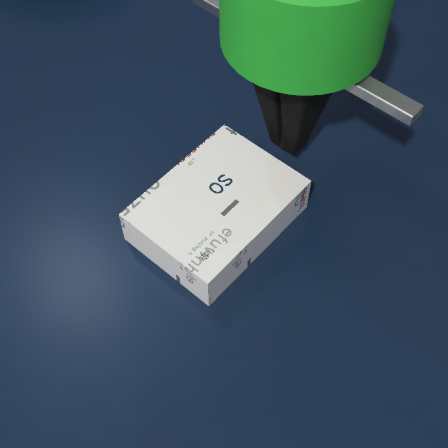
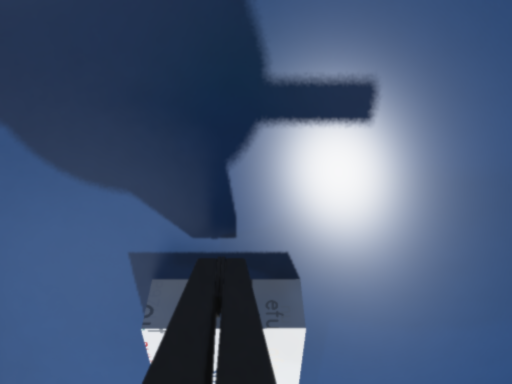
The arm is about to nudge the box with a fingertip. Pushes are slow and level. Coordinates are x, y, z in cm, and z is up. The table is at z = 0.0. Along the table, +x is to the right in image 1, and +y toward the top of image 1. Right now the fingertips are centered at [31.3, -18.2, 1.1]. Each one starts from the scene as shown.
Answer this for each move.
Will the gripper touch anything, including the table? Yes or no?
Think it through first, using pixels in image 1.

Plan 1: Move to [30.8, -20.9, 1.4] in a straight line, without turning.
Path of the gripper's tip: [287, 144] to [281, 179]
Height above the table: 1.1 cm to 1.4 cm
After 1.5 cm, a finger hits the box at [268, 153].
Answer: Yes

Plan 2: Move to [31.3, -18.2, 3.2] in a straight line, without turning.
Path of the gripper's tip: [287, 144] to [291, 116]
Height above the table: 1.1 cm to 3.2 cm
Nothing is in the way.
Answer: No

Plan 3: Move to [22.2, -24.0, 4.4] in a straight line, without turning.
Path of the gripper's tip: [287, 144] to [97, 194]
Height above the table: 1.1 cm to 4.4 cm
After 1.5 cm, a finger hits the box at [253, 143].
Answer: Yes

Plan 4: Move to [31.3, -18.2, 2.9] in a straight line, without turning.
Path of the gripper's tip: [287, 144] to [290, 120]
Height above the table: 1.1 cm to 2.9 cm
Nothing is in the way.
Answer: No

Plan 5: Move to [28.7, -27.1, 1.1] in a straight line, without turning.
Path of the gripper's tip: [287, 144] to [242, 290]
Height above the table: 1.1 cm to 1.1 cm
After 1.3 cm, a finger hits the box at [264, 150].
Answer: Yes
